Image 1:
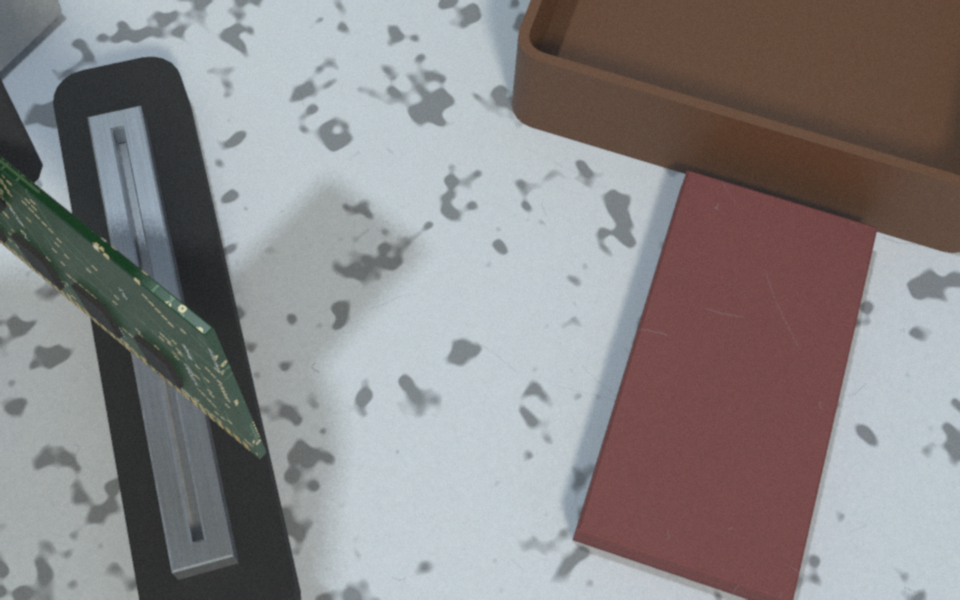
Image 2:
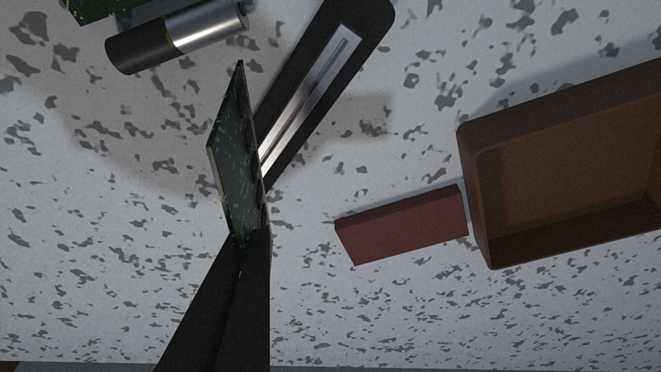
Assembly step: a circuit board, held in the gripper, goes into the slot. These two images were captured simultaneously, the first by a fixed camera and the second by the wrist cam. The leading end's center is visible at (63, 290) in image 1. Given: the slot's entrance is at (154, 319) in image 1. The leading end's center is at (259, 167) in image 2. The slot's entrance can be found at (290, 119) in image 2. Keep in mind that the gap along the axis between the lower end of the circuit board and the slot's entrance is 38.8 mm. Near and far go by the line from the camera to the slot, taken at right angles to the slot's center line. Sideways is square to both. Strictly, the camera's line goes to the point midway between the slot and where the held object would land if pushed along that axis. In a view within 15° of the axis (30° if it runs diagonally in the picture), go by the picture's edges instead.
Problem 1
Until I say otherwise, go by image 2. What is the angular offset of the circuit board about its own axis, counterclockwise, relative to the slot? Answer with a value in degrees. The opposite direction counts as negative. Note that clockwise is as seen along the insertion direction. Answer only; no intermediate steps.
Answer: 35
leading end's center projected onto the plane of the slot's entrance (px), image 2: (267, 123)
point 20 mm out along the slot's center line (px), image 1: (132, 279)
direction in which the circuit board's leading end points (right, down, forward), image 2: [-0.05, -0.64, 0.76]
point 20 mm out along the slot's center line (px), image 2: (289, 140)
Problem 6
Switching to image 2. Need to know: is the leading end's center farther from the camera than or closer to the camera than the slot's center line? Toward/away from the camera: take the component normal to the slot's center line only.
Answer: farther
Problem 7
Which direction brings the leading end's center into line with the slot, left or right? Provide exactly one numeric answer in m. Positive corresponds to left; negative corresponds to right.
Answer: -0.012
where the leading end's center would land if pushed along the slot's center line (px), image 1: (116, 366)
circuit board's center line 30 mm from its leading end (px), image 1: (10, 210)
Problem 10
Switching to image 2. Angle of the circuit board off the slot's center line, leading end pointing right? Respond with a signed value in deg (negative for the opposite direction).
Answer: 0
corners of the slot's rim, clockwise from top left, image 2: (341, 42), (345, 45), (252, 179), (248, 178)
